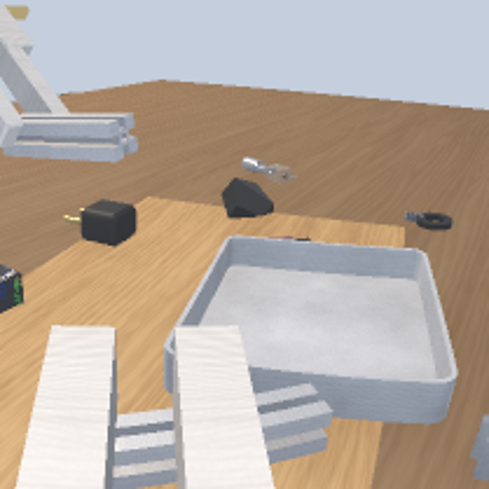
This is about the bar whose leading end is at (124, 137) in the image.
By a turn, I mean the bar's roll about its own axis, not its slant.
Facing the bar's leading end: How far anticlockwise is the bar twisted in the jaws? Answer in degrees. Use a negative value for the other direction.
9
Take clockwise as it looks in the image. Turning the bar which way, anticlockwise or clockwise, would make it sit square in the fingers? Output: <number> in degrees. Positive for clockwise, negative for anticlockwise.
9
